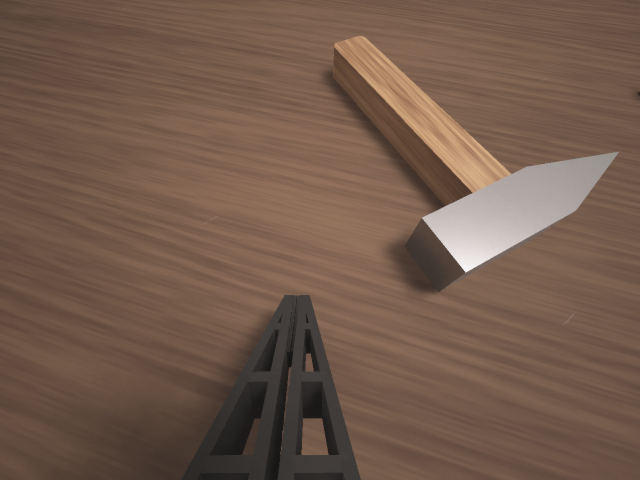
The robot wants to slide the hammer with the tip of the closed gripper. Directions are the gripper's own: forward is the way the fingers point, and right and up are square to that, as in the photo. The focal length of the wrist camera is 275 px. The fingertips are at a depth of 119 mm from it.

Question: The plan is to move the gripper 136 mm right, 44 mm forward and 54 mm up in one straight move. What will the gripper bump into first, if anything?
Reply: The hammer
